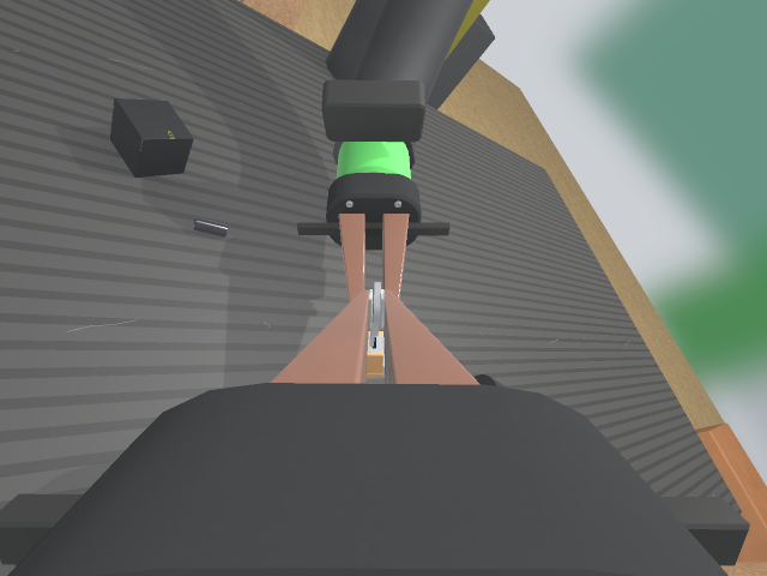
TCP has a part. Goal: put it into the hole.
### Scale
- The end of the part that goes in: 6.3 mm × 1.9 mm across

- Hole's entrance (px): (374, 342)
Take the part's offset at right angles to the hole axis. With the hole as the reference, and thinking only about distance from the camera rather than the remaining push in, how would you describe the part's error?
Closer to the camera than the target
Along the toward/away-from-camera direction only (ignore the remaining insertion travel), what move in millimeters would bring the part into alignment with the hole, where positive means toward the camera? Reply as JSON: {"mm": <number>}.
{"mm": -1.5}
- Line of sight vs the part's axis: 26.8°
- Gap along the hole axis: 2.1 mm
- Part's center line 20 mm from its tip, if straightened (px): (371, 324)
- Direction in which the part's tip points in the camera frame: [-0.08, 0.56, 0.83]
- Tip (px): (371, 343)
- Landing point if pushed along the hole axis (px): (371, 345)
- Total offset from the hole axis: 2.1 mm
